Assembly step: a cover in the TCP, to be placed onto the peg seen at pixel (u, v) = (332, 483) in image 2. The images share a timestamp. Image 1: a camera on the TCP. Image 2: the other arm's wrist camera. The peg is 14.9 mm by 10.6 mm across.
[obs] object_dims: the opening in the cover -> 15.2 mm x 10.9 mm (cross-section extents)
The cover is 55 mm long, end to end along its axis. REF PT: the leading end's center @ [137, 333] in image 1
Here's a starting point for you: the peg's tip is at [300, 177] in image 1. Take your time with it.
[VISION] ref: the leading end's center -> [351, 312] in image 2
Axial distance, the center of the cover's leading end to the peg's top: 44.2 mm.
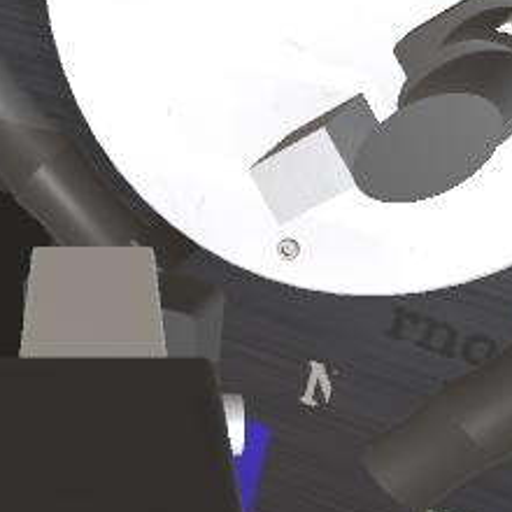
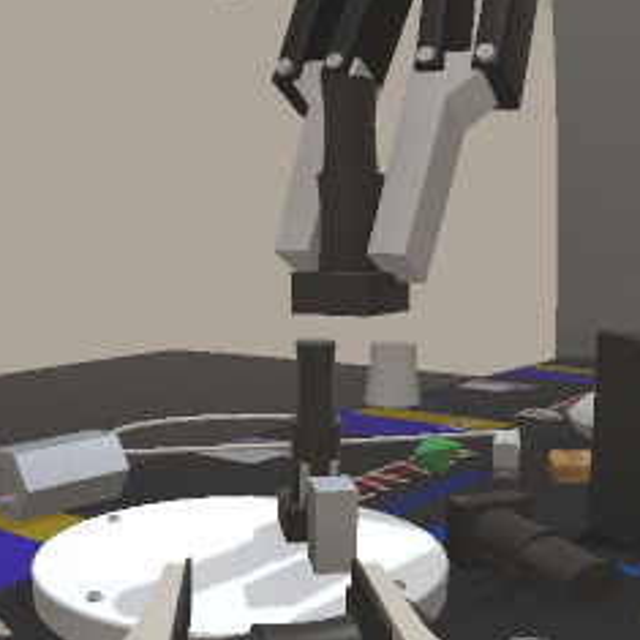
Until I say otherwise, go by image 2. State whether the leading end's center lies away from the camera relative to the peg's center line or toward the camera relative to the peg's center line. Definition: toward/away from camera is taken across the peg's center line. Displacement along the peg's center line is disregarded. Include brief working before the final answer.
Image 2: leading end at [351, 312], peg at [332, 483]
Image 1: leading end at [137, 333], peg at [300, 177]
Let g be the gap along the axis, d the offset away from image 2's camera, and s the offset to the right in image 2
s ≈ 4.6 mm
In image 2 it looks 40.0 mm out along the axis: 0.97 g + 0.25 d = 40.0
In image 1 it looks 29.5 mm out along the axis: 0.43 g - 0.82 d + 0.38 s = 29.5
Solving: g = 44.0 mm, d = -10.8 mm
Final answer: toward

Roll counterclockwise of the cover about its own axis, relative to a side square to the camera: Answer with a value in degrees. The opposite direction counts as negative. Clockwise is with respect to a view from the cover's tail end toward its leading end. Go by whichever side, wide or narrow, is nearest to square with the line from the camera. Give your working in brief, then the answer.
Across its leading end, its midline runs from [314, 310] to [390, 313]
Square to the camera, that would run from [309, 312] to [394, 312]
So it's rolled about 27° clockwise
Final answer: -27

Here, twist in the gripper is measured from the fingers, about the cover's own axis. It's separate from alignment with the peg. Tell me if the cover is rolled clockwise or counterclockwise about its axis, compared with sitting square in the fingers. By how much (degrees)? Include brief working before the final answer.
Across its leading end, its midline runs from [314, 310] to [390, 313]
Square in the fingers, that would run from [314, 310] to [390, 313]
So it's rolled about 0°
Final answer: 0°

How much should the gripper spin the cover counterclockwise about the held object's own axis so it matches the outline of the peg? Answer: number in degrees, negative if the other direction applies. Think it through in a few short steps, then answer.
Across its leading end, its midline runs from [314, 310] to [390, 313]
Matched to the peg, that would run from [309, 312] to [393, 312]
So it's rolled about 38° clockwise
Final answer: 38

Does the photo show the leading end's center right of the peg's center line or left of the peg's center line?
right
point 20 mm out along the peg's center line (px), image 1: [257, 220]
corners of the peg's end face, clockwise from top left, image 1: [246, 170], [323, 126], [357, 185], [279, 225]
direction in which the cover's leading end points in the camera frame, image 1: [0.46, -0.46, 0.76]
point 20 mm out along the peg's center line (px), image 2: [332, 405]
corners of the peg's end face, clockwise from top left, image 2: [307, 476], [347, 475], [358, 490], [315, 491]
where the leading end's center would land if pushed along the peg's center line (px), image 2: [350, 494]
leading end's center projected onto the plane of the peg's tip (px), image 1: [250, 222]

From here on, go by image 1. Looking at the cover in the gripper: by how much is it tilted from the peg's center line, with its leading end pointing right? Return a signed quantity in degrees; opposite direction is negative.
0

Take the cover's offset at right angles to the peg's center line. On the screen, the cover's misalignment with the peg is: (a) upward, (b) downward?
(b) downward
